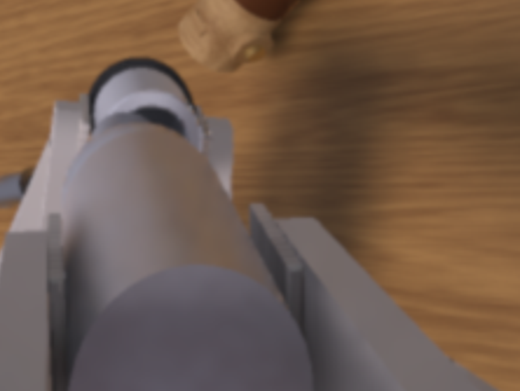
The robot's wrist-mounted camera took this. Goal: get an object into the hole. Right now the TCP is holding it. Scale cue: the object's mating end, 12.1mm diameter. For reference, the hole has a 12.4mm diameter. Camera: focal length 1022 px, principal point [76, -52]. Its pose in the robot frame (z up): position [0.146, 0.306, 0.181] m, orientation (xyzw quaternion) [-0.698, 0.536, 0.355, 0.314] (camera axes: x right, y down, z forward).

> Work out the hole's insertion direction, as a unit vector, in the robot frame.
[-0.09, 0.85, -0.52]
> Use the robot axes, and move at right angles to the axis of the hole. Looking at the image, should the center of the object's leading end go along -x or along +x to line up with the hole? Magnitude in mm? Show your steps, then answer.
Move right ≈ 4.7 mm, along [0.47, -0.42, -0.77]
Move to the far side ≈ 1.4 mm, along [-0.88, -0.31, -0.36]
x: 4.7 × 0.47 + 1.4 × -0.88 = 1.0 mm
Final answer: +x, 1.0 mm
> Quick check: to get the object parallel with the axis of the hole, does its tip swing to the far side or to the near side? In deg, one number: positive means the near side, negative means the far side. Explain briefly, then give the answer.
If it were straight, the object would be seen about 16° from end-on
It's seen about 17° from end-on
Its tail end leans 17 - 16 = 1° to the far side, so its tip points to the near side
Final answer: -1
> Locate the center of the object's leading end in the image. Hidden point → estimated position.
[124, 145]
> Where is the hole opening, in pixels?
[151, 141]
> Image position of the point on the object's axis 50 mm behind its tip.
[154, 257]
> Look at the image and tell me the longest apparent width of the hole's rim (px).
71 px
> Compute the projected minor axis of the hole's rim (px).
69 px
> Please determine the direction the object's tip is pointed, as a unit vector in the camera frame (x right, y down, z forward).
[-0.03, -0.09, 1.00]
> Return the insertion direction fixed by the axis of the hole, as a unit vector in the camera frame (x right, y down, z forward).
[-0.03, -0.08, 1.00]
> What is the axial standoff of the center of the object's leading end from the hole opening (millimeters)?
1.2 mm
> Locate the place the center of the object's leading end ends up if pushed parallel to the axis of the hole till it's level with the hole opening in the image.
[123, 143]
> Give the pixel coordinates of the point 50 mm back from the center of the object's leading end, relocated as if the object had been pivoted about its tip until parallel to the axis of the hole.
[154, 253]
